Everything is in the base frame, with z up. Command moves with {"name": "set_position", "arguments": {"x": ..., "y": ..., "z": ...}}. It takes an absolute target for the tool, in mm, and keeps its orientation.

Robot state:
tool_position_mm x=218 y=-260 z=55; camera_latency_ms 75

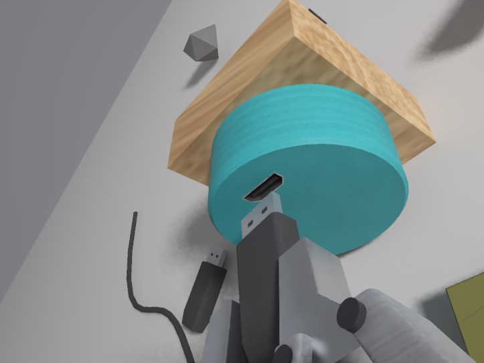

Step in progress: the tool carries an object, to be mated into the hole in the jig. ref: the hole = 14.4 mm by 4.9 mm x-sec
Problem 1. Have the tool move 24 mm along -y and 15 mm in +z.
{"name": "set_position", "arguments": {"x": 218, "y": -284, "z": 70}}
